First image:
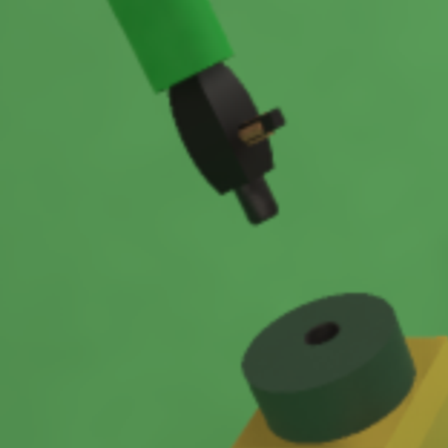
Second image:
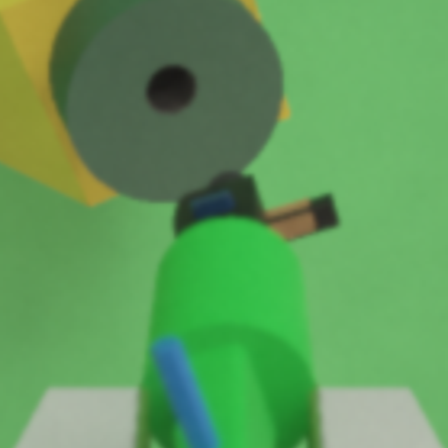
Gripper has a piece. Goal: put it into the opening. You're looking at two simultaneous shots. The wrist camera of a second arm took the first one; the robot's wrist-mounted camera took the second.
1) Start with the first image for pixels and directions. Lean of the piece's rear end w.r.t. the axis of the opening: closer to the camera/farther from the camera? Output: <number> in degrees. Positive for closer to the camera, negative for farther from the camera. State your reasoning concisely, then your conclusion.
If it were straight, the piece would be seen about 66° from end-on
It's seen about 85° from end-on
Its rear end leans 85 - 66 = 19° farther from the camera, so its leading end points closer to the camera
Final answer: -19
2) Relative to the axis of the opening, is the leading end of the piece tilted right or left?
Right
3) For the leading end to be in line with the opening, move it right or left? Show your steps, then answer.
Leading end at (266, 219), opening at (322, 333)
Gap along the axis ≈ 22.3 mm
Pushed straight in, it lands at (317, 338)
Its miss has a component of 6.3 px left
Scale that way ≈ 6.2 px/mm
Offset = 6.3 / 6.2 = 1.0 mm
Final answer: Right
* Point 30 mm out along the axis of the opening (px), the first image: (252, 170)
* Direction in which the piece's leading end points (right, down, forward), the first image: [0.43, 0.86, 0.29]
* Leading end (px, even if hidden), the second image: (230, 191)
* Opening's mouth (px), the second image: (171, 89)
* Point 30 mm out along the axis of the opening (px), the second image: (253, 217)
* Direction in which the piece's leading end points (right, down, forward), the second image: [0.01, -0.49, 0.87]
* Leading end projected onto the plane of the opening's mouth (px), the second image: (172, 100)
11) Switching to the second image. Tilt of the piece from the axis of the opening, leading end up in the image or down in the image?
Down
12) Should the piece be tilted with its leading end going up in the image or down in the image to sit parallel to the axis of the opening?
Up
